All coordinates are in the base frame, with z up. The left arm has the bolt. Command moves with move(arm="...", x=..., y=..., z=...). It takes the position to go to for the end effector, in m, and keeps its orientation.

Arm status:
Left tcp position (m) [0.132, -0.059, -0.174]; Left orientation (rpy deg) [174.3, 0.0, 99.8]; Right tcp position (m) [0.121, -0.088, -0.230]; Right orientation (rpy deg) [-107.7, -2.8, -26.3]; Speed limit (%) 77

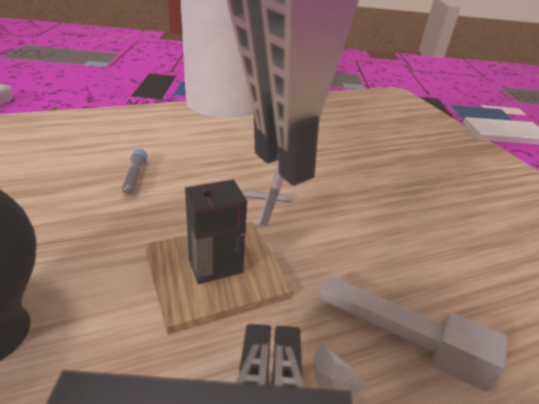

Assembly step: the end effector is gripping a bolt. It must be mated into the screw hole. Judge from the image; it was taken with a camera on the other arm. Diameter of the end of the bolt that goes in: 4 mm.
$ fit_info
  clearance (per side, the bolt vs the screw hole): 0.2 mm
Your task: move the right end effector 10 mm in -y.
move(arm="right", x=0.121, y=-0.098, z=-0.230)
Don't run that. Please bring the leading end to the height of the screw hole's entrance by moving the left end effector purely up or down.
move(arm="left", x=0.132, y=-0.059, z=-0.179)
